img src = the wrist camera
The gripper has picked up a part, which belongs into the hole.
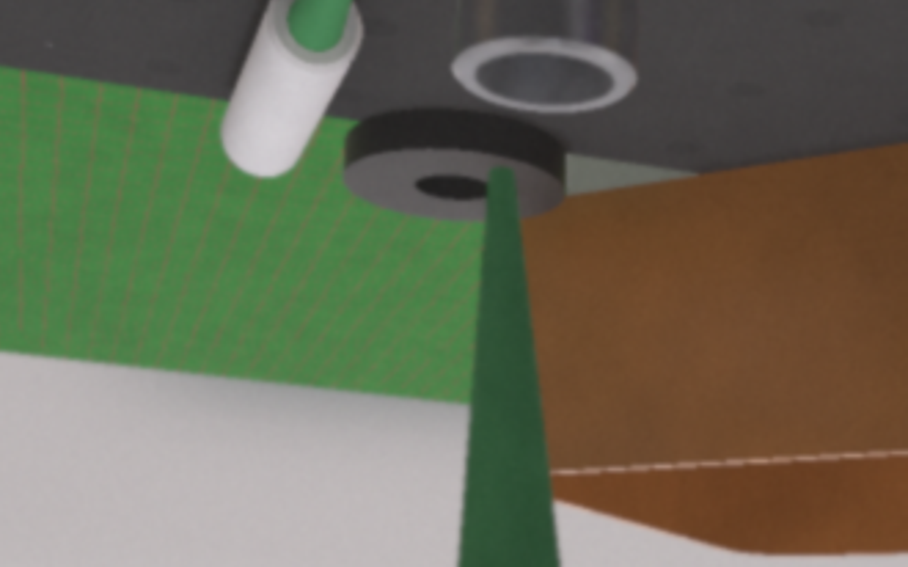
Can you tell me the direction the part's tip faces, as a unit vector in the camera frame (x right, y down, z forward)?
[-0.03, -0.98, 0.21]

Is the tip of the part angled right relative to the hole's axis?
No

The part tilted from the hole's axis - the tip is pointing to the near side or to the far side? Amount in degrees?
10 degrees to the far side

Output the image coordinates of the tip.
(501, 172)

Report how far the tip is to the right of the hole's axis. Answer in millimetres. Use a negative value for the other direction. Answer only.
-2.8

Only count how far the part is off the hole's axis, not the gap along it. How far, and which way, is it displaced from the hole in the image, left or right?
2.8 mm left

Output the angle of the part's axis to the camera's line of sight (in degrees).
61

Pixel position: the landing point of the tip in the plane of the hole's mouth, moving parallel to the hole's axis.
(506, 75)

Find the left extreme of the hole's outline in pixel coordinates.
(474, 75)

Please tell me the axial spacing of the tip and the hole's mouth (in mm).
7.3

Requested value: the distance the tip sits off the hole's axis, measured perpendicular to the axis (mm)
2.8
